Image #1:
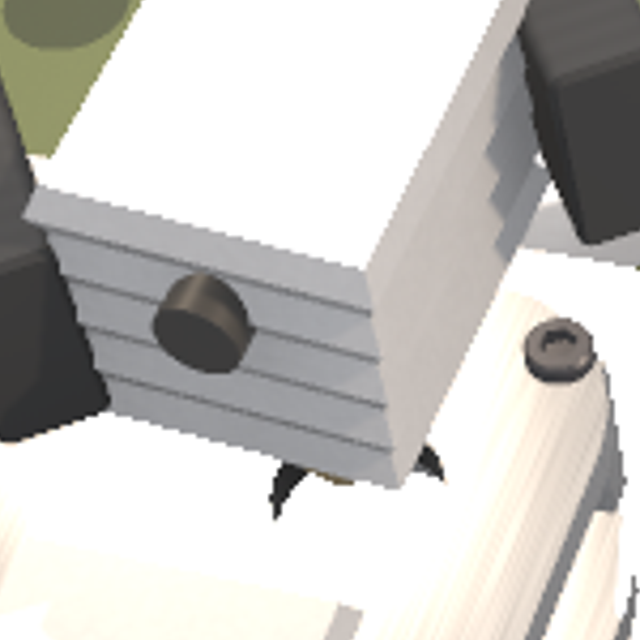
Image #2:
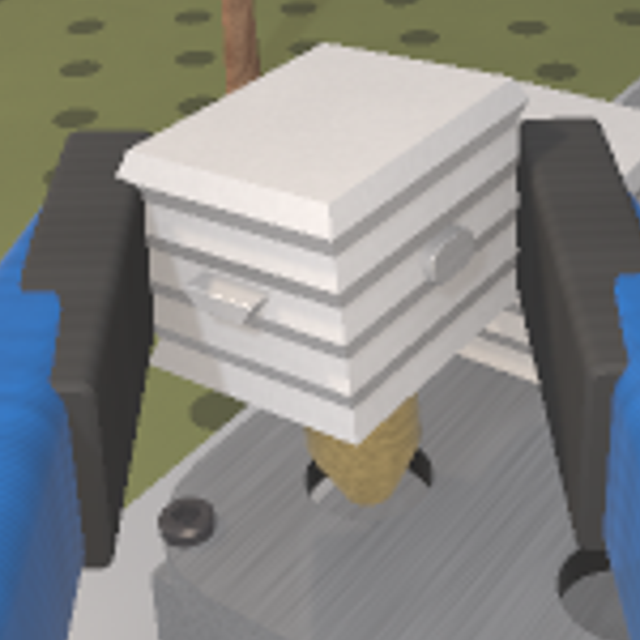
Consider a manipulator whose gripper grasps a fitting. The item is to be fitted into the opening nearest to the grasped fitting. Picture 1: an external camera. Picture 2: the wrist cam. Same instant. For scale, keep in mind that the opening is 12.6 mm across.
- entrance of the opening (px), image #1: (357, 490)
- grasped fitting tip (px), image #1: (345, 457)
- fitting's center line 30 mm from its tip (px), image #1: (299, 174)
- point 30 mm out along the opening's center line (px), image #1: (283, 206)
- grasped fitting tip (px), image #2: (369, 487)
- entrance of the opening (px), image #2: (369, 475)
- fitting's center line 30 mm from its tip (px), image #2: (337, 210)
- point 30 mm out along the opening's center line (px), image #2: (355, 207)
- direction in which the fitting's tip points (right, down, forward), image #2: [0.09, 0.93, 0.36]
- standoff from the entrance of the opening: 1 mm
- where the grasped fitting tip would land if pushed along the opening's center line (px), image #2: (369, 493)
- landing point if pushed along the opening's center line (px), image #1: (347, 463)
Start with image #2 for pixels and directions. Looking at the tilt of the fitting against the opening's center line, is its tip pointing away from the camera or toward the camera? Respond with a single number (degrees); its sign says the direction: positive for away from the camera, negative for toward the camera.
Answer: -2
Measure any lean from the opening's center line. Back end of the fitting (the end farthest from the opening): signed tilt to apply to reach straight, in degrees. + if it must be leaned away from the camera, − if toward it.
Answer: -2°
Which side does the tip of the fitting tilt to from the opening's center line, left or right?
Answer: right
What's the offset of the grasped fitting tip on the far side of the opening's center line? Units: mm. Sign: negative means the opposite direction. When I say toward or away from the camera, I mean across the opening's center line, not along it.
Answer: -3
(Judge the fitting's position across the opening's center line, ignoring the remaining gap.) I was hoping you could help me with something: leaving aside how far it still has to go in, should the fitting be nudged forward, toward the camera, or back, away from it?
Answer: back
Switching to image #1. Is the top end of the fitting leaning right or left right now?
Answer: Right
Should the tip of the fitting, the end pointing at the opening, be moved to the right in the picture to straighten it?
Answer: Yes
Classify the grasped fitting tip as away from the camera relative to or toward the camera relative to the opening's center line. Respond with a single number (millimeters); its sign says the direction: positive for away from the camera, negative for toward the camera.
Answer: 3
